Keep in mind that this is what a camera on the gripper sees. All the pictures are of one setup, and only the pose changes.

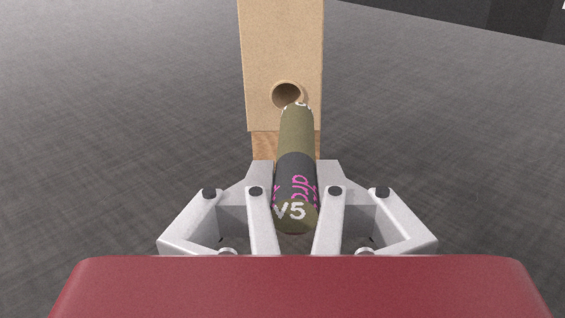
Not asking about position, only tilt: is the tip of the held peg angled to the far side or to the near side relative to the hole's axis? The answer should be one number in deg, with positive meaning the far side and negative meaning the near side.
1.9

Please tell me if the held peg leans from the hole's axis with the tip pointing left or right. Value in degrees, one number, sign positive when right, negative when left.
1.4

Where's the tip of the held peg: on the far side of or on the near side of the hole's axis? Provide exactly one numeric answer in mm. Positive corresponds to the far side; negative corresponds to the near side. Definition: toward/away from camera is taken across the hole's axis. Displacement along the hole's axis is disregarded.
-3

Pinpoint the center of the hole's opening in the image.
(286, 96)

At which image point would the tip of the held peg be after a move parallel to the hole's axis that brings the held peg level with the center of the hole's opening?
(296, 91)

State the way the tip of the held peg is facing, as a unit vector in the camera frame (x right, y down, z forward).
[0.04, -0.53, 0.85]

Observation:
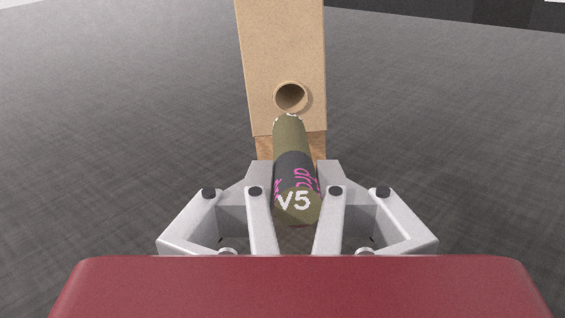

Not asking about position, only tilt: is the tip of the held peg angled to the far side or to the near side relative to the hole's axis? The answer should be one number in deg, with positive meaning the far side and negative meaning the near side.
7.9

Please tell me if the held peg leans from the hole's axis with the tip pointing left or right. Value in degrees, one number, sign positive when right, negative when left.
-1.0

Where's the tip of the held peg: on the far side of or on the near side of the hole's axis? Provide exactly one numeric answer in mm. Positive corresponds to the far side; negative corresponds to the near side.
5

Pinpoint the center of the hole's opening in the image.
(290, 98)

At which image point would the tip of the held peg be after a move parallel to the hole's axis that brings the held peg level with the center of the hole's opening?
(286, 107)

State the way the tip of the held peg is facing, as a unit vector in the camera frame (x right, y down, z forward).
[-0.03, -0.41, 0.91]

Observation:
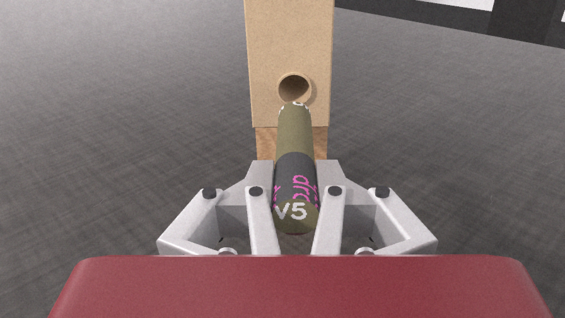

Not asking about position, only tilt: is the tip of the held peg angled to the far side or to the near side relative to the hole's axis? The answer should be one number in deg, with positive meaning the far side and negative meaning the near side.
0.0

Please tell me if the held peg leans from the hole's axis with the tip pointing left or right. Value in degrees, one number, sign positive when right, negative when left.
0.0

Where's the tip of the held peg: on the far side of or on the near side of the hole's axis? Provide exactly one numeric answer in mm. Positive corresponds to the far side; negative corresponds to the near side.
5

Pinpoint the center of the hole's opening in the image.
(294, 90)

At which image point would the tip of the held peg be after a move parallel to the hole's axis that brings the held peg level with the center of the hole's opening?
(294, 99)

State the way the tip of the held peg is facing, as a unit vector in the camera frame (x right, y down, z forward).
[0.02, -0.53, 0.85]

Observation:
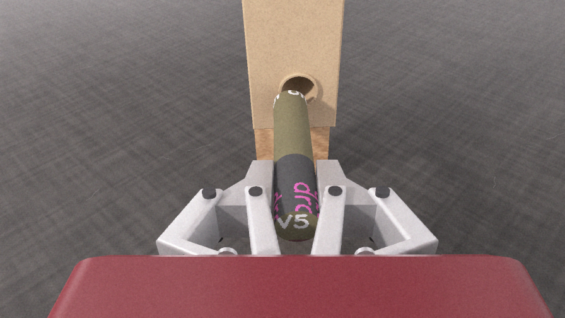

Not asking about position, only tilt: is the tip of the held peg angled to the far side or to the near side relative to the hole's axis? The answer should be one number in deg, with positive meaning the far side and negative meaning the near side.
0.0

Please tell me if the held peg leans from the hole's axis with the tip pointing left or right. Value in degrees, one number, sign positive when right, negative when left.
0.0

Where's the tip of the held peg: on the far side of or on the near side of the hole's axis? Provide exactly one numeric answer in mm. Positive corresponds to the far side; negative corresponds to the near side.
4

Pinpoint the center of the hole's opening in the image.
(298, 91)

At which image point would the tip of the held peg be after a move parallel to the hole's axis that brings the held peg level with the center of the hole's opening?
(289, 99)

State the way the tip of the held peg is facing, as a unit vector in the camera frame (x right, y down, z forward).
[-0.02, -0.65, 0.76]

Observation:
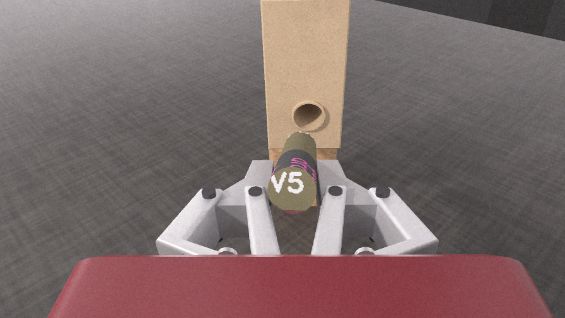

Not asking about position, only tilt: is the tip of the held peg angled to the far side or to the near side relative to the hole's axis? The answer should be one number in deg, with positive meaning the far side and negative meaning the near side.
23.6

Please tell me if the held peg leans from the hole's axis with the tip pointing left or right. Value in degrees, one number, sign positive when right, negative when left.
1.9

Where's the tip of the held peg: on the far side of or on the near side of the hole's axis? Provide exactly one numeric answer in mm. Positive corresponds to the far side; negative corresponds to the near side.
1

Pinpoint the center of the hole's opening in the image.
(308, 116)

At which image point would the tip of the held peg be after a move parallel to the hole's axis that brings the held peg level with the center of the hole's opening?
(299, 118)

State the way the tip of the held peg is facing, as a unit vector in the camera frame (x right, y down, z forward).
[0.08, -0.22, 0.97]
